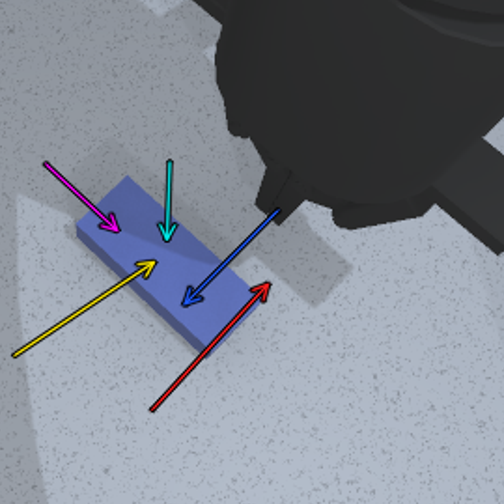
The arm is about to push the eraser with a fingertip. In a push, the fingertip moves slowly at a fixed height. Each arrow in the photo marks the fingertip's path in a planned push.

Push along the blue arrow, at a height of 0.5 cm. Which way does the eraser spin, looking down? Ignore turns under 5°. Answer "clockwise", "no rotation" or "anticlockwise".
clockwise
